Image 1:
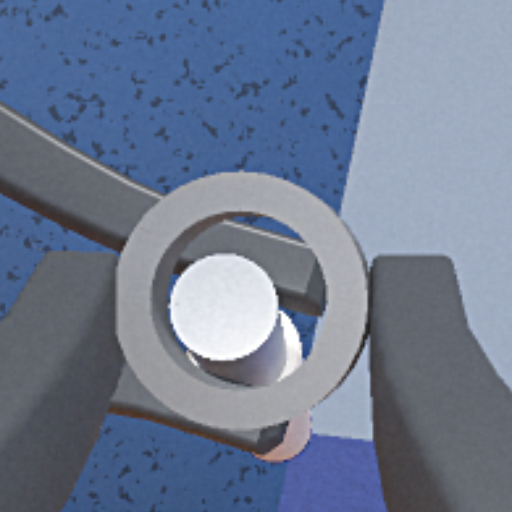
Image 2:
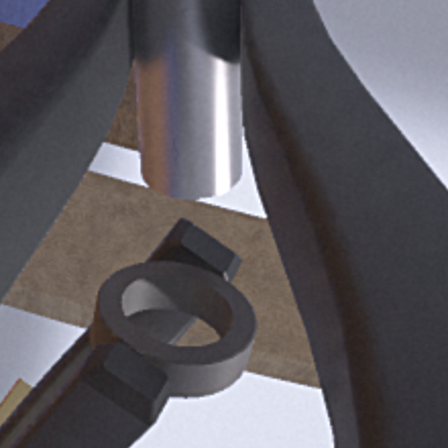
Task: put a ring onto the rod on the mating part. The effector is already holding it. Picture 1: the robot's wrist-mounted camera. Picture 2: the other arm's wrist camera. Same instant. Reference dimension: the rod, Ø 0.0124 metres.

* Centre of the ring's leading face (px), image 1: (250, 301)
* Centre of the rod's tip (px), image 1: (223, 306)
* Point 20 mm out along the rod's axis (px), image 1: (207, 270)
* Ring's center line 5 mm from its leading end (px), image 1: (241, 300)
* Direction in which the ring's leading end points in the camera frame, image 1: [0.11, 0.03, 0.99]
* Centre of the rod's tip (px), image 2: (191, 170)
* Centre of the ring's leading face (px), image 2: (177, 309)
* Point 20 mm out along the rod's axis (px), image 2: (195, 294)
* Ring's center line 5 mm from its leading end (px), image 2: (171, 335)
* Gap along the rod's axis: 28.1 mm
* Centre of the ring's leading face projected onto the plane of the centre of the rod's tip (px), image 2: (170, 143)
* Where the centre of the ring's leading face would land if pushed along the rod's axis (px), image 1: (265, 346)
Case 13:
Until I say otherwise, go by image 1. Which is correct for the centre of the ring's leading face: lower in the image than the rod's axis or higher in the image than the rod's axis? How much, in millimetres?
Lower, 4.7 mm
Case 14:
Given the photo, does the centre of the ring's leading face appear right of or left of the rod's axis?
Right
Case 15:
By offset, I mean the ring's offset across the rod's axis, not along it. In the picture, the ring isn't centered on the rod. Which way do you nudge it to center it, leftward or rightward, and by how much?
Leftward, 4.8 mm
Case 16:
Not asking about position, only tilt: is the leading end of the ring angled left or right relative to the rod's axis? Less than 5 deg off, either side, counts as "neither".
Right
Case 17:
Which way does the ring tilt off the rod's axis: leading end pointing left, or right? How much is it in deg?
Right, 6 deg
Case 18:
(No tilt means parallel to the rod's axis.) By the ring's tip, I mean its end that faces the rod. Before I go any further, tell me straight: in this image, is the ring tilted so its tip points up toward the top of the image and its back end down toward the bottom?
Yes
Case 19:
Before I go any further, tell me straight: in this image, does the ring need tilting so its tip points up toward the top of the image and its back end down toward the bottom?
No
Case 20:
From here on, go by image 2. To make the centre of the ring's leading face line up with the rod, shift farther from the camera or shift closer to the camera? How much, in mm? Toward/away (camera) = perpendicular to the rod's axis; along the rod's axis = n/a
Closer, 6.3 mm
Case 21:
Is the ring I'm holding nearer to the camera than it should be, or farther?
It's farther than it should be.
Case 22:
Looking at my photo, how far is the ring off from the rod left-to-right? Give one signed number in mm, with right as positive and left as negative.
-2.5 mm
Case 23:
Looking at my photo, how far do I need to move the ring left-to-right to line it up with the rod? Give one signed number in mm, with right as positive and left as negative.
+2.5 mm
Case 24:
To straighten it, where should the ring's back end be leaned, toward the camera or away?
It should be leaned away from the camera.
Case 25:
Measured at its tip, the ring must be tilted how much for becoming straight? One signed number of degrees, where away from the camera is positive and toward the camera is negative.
-2°
